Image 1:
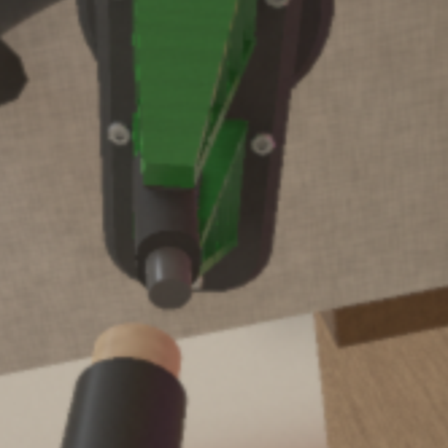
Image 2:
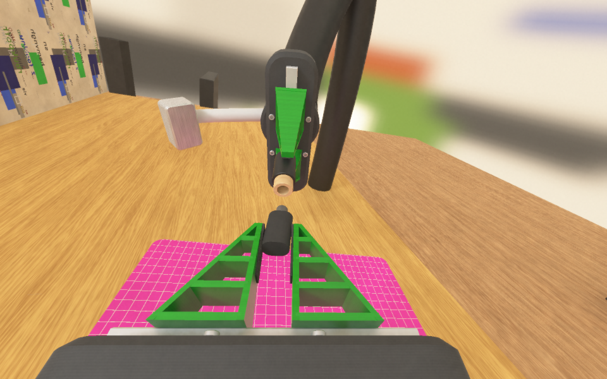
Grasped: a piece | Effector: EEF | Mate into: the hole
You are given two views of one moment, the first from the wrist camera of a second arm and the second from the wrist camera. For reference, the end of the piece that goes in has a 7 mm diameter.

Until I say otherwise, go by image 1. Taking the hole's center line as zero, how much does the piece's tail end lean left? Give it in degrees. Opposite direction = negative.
8
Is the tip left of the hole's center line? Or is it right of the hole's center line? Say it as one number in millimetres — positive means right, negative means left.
3.3
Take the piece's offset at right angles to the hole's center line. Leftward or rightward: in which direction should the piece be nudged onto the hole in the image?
Leftward
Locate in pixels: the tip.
(170, 294)
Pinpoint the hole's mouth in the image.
(138, 353)
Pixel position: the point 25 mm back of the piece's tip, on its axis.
(163, 193)
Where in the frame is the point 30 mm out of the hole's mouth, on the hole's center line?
(160, 227)
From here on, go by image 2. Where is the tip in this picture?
(282, 209)
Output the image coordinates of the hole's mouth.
(283, 190)
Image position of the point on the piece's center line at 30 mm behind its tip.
(275, 248)
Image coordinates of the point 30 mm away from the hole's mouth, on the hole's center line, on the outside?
(280, 228)
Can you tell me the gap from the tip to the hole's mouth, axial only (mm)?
13.4 mm
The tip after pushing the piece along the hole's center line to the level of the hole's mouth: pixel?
(283, 194)
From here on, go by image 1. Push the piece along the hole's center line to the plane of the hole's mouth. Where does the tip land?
(160, 356)
